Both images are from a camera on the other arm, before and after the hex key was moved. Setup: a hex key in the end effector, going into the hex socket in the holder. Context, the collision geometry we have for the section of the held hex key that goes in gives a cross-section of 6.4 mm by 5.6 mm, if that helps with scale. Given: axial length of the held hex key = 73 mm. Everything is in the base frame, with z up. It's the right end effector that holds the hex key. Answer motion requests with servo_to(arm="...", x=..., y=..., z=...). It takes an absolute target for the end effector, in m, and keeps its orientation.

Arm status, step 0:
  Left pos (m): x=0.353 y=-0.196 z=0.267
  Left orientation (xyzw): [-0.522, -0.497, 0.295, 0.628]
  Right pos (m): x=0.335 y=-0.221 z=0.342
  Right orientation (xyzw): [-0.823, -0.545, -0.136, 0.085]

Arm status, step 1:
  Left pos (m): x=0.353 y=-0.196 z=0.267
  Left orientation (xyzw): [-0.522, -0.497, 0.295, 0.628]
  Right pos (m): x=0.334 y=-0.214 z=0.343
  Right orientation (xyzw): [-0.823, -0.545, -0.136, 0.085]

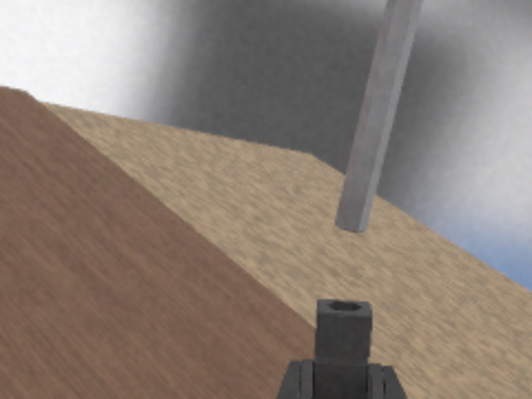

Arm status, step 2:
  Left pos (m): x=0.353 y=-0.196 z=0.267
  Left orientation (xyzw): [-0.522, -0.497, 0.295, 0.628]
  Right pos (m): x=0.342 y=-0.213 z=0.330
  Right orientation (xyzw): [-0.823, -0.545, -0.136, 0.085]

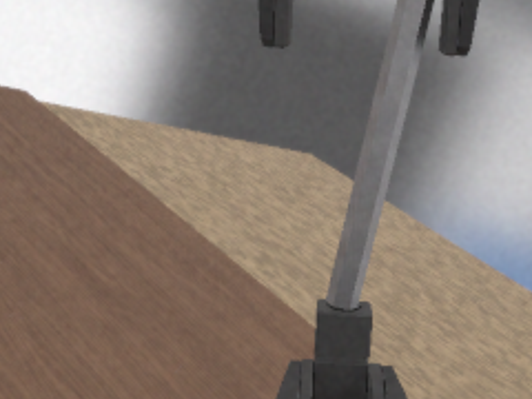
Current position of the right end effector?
x=0.342 y=-0.213 z=0.330

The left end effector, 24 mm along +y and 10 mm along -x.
servo_to(arm="left", x=0.343, y=-0.172, z=0.267)

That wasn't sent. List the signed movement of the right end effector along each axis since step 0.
x=0.007 y=0.008 z=-0.012
